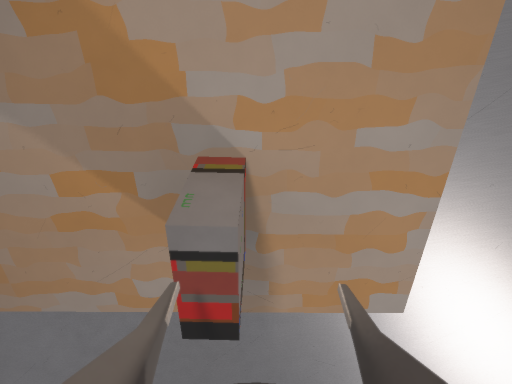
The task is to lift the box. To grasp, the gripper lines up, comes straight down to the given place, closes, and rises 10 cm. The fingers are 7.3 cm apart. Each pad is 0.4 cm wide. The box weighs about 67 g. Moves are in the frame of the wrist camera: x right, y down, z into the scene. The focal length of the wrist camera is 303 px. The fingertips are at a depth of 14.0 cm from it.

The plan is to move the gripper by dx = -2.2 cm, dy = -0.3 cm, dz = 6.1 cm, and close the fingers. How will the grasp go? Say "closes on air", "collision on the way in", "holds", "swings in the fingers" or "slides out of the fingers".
holds

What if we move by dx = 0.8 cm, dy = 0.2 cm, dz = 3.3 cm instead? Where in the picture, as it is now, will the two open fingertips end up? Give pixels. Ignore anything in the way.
(207, 270) and (335, 272)

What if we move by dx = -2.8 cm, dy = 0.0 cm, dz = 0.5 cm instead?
(124, 281) and (277, 283)

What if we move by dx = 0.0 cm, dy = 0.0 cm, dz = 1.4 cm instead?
(186, 276) and (330, 278)

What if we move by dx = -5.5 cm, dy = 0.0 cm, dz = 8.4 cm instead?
(132, 249) and (231, 251)

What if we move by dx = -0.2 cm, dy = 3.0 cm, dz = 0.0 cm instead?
(174, 350) and (332, 352)

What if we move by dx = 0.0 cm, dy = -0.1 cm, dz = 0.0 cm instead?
(179, 282) and (337, 284)

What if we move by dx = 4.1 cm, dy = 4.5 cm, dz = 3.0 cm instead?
(265, 348) and (396, 350)

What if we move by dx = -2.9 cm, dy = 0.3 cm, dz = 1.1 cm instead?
(126, 284) and (273, 286)
